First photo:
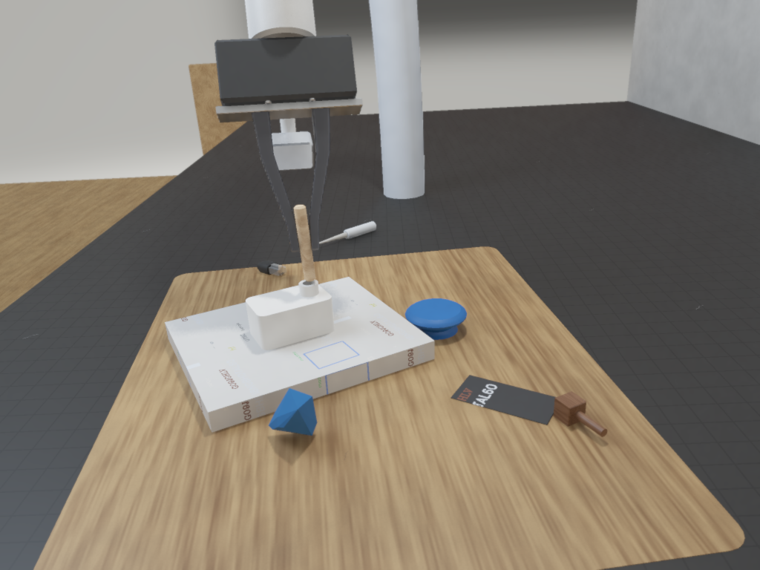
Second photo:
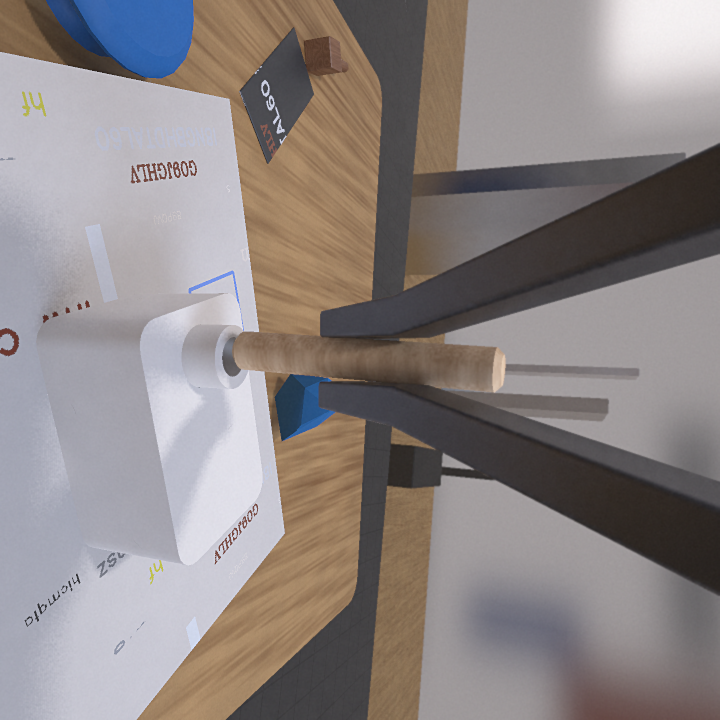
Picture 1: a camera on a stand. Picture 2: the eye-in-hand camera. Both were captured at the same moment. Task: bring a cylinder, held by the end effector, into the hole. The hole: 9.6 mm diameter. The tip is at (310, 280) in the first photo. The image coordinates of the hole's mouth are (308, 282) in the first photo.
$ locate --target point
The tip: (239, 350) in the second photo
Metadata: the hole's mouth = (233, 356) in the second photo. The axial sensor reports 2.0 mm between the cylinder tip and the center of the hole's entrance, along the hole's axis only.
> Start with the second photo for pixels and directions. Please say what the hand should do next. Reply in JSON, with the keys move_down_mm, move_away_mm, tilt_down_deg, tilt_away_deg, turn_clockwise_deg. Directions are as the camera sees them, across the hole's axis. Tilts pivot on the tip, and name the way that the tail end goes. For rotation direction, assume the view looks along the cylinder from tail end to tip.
{"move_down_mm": 1.7, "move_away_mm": 0.5, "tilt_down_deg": -2, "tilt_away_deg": 1, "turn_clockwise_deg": 0}
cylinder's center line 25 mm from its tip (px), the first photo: (306, 251)
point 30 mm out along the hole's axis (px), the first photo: (304, 247)
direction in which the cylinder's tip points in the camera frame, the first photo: [0.09, 0.92, 0.39]
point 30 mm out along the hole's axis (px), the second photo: (349, 361)
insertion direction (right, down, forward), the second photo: [-0.94, -0.03, 0.34]
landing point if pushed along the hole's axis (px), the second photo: (232, 349)
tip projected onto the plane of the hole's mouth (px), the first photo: (310, 282)
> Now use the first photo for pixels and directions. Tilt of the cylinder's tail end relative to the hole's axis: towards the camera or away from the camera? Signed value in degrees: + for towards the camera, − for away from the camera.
-1
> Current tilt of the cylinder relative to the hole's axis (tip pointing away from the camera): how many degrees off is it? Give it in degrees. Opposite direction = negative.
-1
